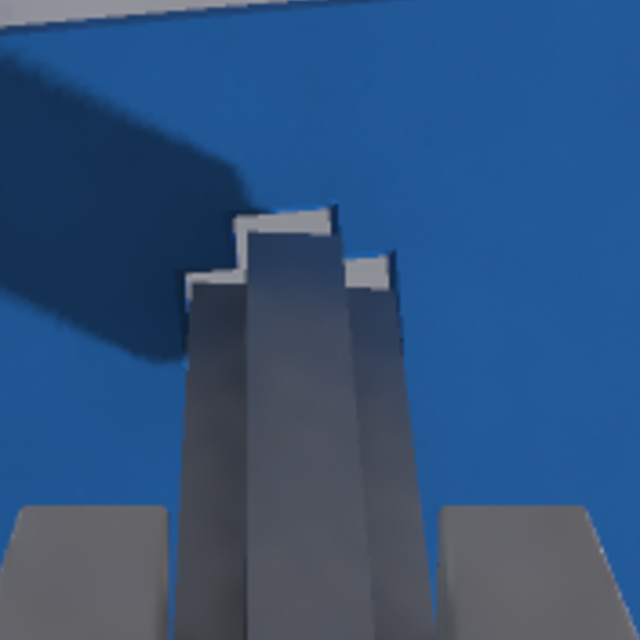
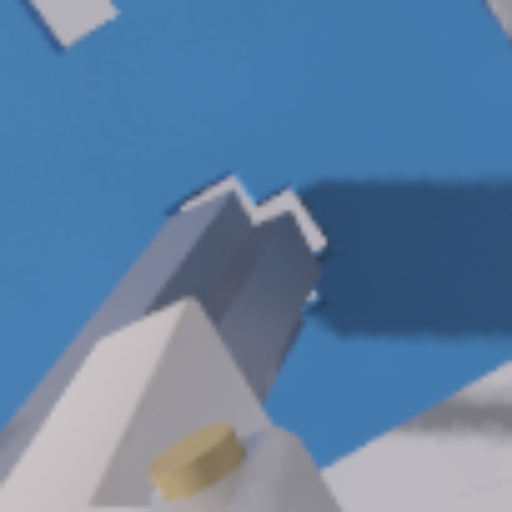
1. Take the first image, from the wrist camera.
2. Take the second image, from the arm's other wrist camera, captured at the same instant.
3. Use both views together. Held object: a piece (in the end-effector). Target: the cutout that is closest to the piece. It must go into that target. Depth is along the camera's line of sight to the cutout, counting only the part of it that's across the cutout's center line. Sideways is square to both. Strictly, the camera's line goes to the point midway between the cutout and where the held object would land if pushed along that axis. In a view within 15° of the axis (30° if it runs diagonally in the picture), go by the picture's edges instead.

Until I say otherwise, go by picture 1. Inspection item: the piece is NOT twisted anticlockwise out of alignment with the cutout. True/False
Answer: True
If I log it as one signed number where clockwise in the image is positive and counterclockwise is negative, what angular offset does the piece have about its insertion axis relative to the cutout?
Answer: 7°
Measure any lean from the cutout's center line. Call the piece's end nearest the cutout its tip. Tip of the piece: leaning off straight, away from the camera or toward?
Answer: Toward
